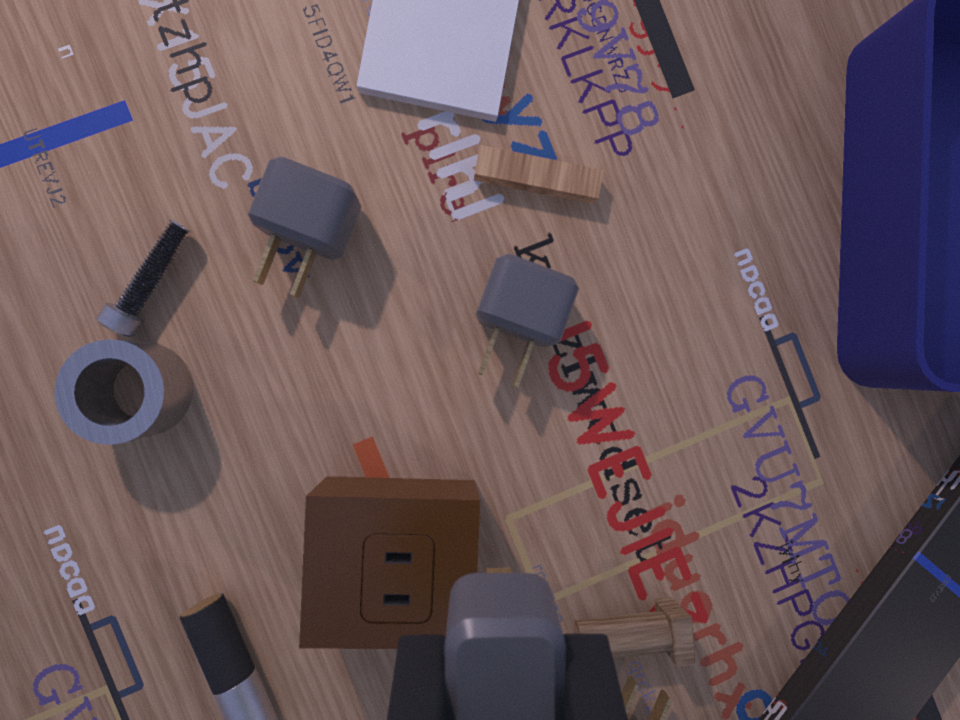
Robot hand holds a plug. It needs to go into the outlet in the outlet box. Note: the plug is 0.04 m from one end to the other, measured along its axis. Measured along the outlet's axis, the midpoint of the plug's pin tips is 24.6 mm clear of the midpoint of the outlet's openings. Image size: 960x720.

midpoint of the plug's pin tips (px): (498, 593)
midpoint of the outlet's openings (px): (397, 578)
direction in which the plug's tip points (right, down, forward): [0.00, -0.08, 1.00]
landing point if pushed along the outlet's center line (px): (490, 560)
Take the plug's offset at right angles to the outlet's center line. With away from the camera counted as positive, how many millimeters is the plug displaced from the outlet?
-5.0 mm
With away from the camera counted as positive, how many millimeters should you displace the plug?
5.0 mm
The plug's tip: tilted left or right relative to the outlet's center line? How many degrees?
right, 3.7 degrees
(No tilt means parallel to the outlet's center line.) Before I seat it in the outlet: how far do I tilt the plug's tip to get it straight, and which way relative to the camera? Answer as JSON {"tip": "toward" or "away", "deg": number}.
{"tip": "away", "deg": 5.0}
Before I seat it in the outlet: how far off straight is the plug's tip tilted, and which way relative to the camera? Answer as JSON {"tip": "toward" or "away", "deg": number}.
{"tip": "toward", "deg": 5.0}
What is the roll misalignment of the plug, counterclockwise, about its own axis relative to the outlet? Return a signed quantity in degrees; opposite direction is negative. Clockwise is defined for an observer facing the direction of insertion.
+2.9
